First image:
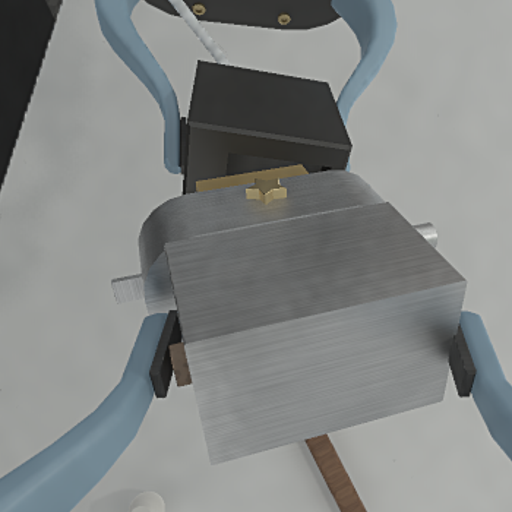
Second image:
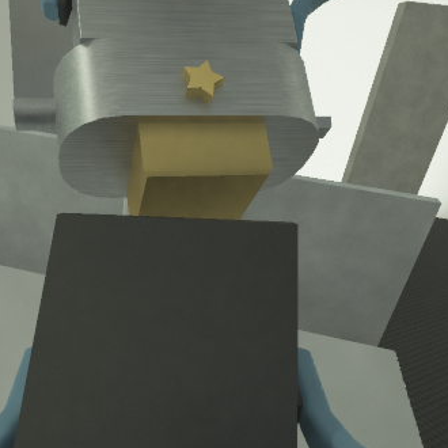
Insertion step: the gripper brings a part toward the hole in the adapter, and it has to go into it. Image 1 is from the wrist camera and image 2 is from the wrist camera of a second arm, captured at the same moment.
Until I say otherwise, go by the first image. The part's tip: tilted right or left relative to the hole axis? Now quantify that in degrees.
left, 12 deg
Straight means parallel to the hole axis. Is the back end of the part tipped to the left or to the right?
right
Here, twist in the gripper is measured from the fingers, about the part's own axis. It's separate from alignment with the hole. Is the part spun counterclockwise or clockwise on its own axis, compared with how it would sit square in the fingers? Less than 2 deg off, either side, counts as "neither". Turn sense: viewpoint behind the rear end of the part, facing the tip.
neither
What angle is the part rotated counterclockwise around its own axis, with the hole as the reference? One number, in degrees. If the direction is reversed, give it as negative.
13
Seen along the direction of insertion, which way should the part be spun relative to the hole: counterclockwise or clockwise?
It should be spun clockwise.
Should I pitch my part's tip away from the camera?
No.
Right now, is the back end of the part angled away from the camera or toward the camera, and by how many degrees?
Toward the camera, 4 degrees
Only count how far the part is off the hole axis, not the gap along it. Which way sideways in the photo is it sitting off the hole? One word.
left
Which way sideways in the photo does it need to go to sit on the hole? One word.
right
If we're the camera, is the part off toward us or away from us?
toward us
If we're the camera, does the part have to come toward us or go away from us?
away from us
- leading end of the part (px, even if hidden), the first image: [253, 218]
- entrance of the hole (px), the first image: [272, 205]
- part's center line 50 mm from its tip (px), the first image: [316, 343]
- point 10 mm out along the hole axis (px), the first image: [274, 224]
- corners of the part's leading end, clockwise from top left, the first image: [197, 181], [297, 165], [300, 249], [211, 267]
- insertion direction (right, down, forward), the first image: [-0.08, -0.65, 0.75]
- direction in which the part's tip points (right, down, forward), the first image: [-0.29, -0.57, 0.77]
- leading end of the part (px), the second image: [195, 207]
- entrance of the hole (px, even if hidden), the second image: [162, 266]
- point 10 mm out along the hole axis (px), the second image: [166, 226]
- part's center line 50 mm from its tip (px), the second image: [169, 21]
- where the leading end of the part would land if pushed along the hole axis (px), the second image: [190, 260]
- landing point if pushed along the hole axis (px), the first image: [251, 192]
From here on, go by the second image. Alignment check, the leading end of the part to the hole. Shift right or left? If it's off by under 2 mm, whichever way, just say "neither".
left
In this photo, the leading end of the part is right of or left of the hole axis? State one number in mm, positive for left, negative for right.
-6.1
